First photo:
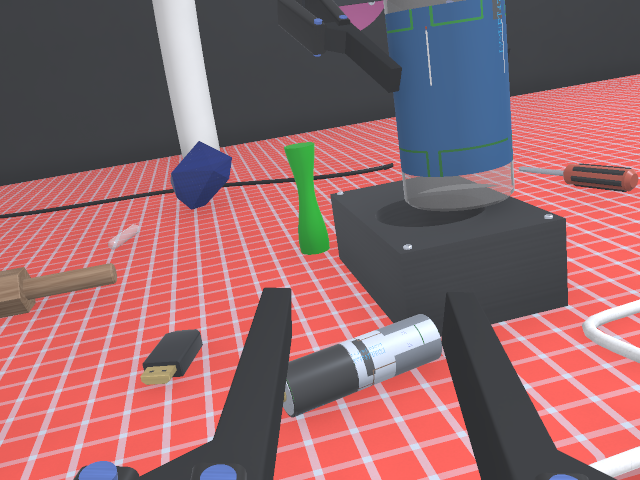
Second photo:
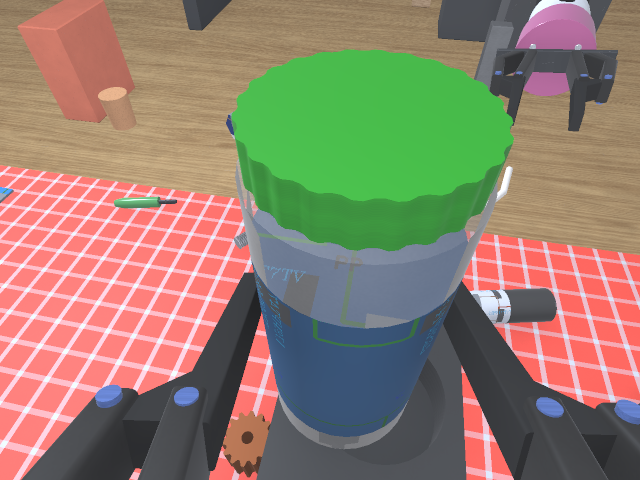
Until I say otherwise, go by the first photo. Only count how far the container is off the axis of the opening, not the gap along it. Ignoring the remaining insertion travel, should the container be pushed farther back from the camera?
No.

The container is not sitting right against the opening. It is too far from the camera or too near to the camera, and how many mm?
Too far from the camera, by 6.0 mm.

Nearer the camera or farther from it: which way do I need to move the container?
Nearer the camera.

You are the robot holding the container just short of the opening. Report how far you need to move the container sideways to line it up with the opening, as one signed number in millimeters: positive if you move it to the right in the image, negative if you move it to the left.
-16.0 mm

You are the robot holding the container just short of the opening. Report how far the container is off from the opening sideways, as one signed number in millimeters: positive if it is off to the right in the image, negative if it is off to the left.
+16.0 mm
